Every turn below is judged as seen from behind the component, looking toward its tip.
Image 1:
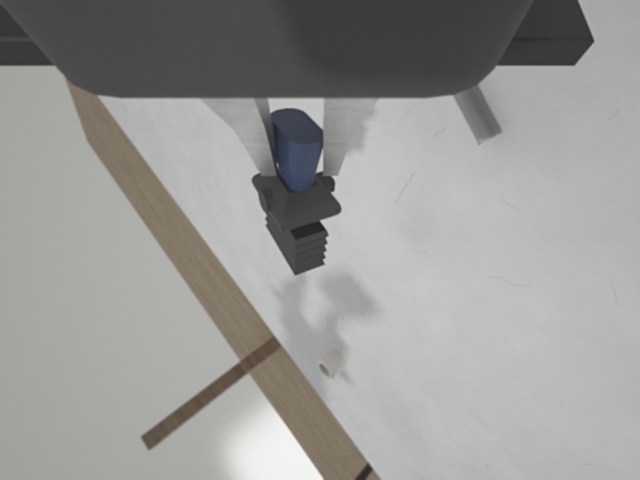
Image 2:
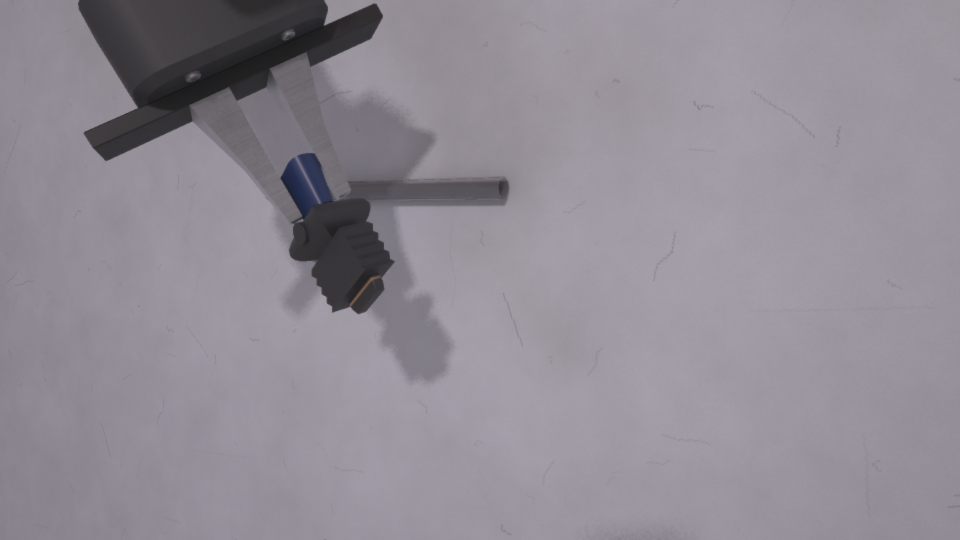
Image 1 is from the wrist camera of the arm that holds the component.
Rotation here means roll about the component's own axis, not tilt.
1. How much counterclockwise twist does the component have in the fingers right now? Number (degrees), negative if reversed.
28
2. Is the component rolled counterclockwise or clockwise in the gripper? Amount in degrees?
Counterclockwise, 28°
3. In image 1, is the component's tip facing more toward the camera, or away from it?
Away
